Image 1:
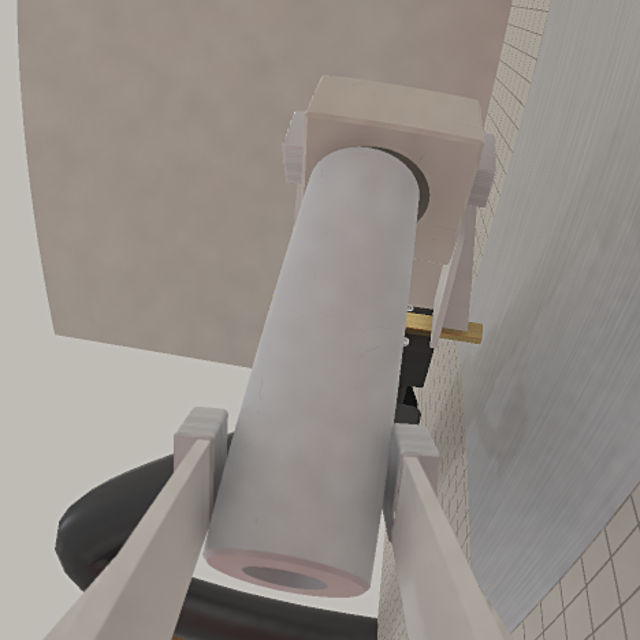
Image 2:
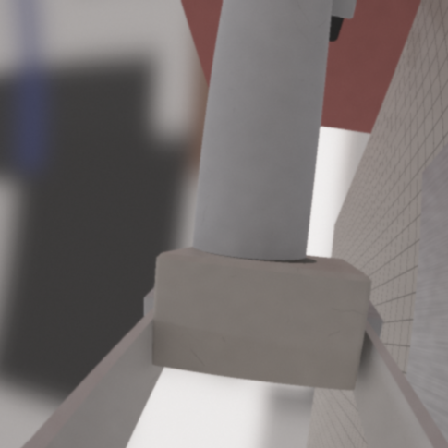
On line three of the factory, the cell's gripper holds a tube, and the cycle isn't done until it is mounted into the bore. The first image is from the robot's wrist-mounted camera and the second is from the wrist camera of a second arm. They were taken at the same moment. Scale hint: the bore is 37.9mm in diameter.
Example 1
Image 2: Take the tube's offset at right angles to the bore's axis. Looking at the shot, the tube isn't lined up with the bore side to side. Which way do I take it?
Right
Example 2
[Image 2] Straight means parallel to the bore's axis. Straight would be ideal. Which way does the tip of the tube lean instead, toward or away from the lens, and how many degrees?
Away from the lens, 3°
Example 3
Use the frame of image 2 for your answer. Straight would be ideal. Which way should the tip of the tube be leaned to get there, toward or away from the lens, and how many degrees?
Toward the lens, 3°
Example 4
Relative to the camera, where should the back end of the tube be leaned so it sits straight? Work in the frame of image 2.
Away from the camera
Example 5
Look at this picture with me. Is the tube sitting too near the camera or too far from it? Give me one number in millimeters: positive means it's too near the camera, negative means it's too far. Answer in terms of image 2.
-1 mm
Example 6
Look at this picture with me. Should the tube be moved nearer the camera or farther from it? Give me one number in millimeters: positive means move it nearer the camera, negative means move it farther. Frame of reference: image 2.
+1 mm
